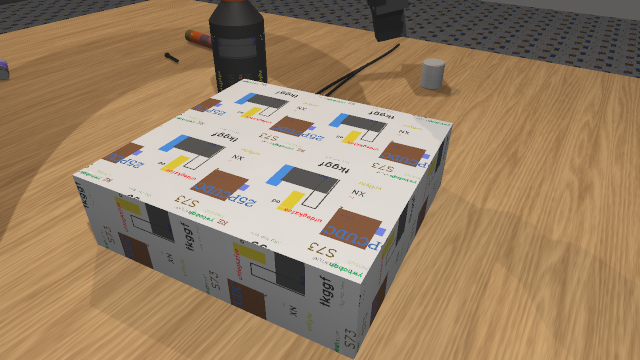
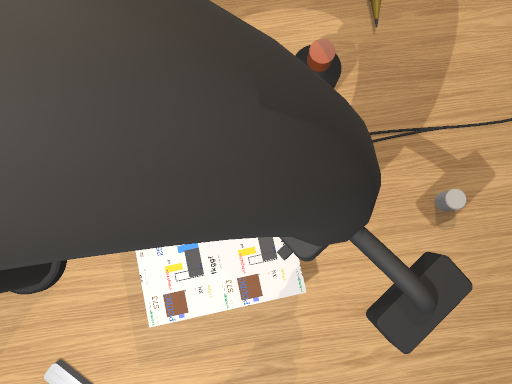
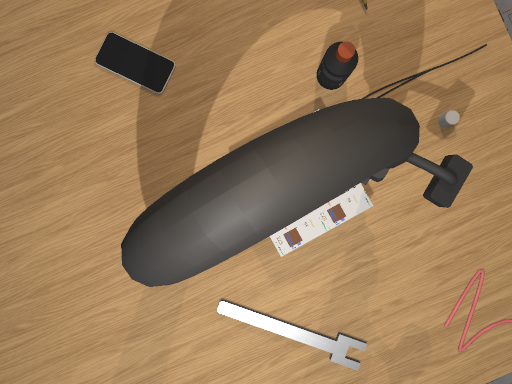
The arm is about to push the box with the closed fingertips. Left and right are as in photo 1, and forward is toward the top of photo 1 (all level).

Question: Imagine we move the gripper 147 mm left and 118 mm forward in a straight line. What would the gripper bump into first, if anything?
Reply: The bottle
